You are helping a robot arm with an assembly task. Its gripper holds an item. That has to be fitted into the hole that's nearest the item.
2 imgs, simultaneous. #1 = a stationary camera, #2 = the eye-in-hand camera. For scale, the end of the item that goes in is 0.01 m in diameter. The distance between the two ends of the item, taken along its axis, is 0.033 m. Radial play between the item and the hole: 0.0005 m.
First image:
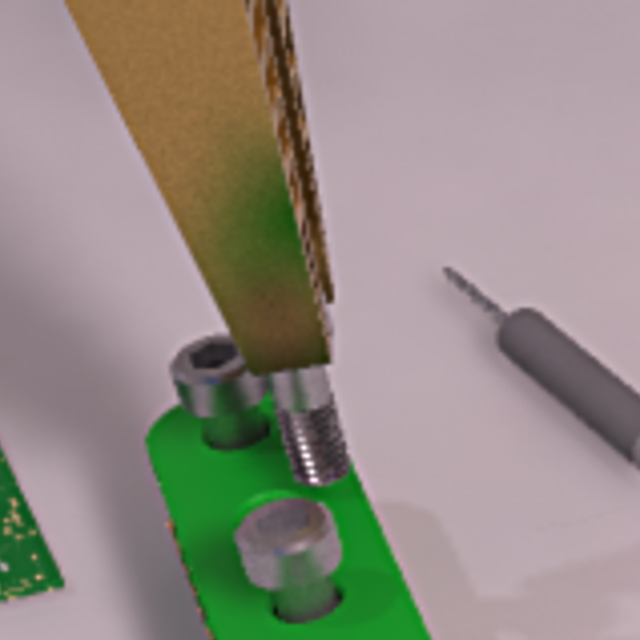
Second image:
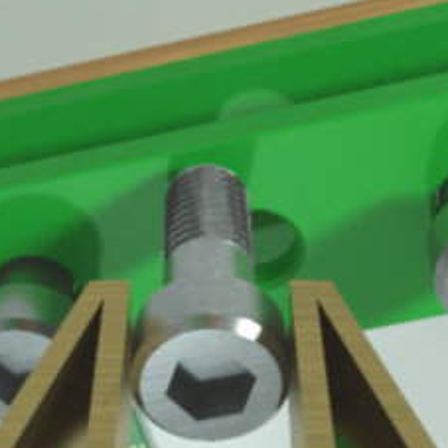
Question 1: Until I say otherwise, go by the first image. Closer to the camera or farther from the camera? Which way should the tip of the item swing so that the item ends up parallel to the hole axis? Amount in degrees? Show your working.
If it were straight, the item would be seen about 58° from end-on
It's seen about 58° from end-on
Its tail end leans 58 - 58 = 0°
Answer: 0°
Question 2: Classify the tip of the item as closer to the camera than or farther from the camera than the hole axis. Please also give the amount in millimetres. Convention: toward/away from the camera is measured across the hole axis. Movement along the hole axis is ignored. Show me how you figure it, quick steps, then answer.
The first image: tip at (323, 471), hole at (270, 512)
The second image: tip at (206, 198), hole at (253, 251)
Let g be the gap along the axis, d the offset away from the first image's camera, and s the offset to the right in the first image
s ≈ 10.2 mm
In the first image it looks 4.3 mm out along the axis: 0.85 g + 0.53 d - 0.01 s = 4.3
In the second image it looks -5.1 mm across the axis (right is positive): -0.99 d - 0.12 s = -5.1
Solving: g = 2.7 mm, d = 3.9 mm
Answer: farther, 3.9 mm
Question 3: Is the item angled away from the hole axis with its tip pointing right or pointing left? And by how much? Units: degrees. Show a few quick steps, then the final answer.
Tip at (323, 471)
10 mm back along its center line: (309, 420)
If it were straight, that would be at (308, 420)
The difference has a component of 0.8 px right
At about 6.13 px/mm, that's 0.8 / 6.13 = 0.1 mm
Its tail end leans asin(0.1 / 10) = 1° that way, so its tip points left
Answer: left, 1°
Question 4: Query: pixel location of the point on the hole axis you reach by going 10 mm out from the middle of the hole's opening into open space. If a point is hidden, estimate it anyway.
(255, 462)
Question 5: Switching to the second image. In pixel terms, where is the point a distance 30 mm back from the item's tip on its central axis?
(210, 366)
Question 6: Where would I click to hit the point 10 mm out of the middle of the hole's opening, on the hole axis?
(256, 302)
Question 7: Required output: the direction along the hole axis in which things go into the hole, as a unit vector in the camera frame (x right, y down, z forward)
[0.00, -0.46, 0.89]
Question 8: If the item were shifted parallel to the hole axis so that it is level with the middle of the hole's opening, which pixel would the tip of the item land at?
(206, 186)
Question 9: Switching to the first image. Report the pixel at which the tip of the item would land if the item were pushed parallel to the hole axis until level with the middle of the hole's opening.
(326, 484)
